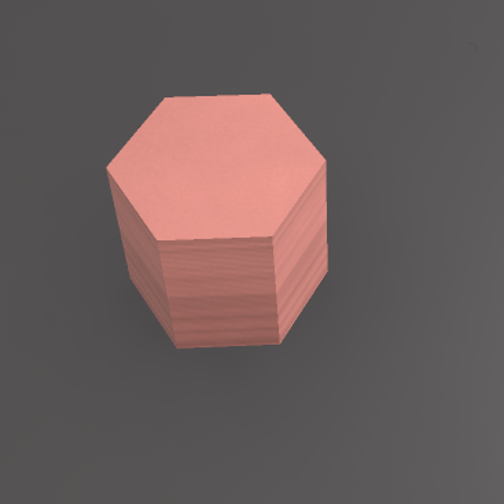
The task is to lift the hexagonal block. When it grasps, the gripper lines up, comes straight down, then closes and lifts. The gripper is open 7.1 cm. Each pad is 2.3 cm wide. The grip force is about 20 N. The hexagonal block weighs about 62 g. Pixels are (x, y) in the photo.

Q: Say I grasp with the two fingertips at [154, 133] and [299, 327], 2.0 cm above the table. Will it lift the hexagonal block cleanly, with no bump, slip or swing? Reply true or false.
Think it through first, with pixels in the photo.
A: Way in: clear.
The fingers overlap it by 2.3 cm from their tips.
Width at the pads: 4.9 cm
Once gripped, the pads press on it head-on.
Weight: about 62 g
Center of mass: [223, 222], 0.1 cm horizontally from the middle of where it's gripped
The pads can hold that.
Answer: true
